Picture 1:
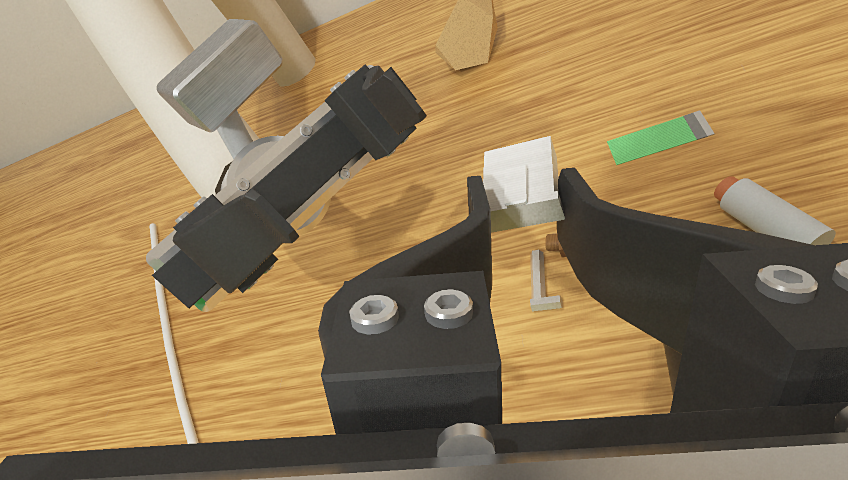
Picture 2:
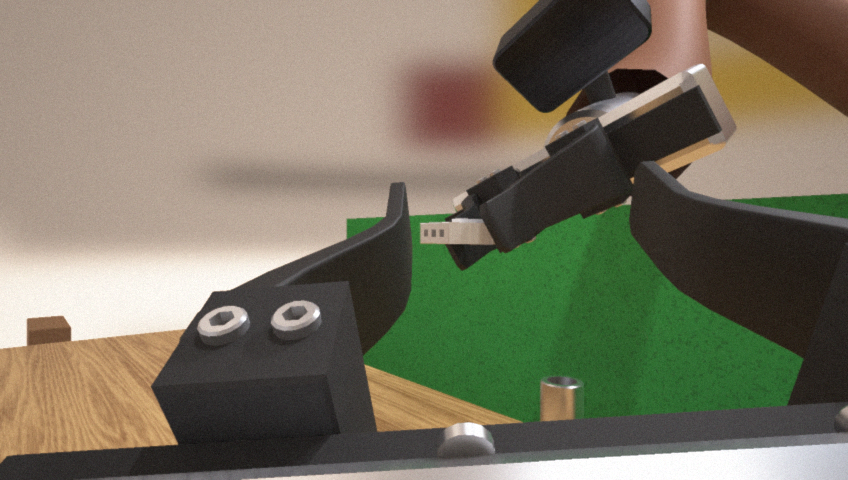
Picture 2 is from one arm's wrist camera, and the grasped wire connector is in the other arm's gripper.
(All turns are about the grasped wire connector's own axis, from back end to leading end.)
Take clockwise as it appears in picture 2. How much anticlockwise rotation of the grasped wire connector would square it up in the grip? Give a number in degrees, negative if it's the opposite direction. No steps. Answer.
19.5
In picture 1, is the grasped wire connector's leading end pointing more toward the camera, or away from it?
away
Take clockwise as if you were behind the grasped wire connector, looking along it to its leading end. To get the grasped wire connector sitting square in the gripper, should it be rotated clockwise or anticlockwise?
clockwise
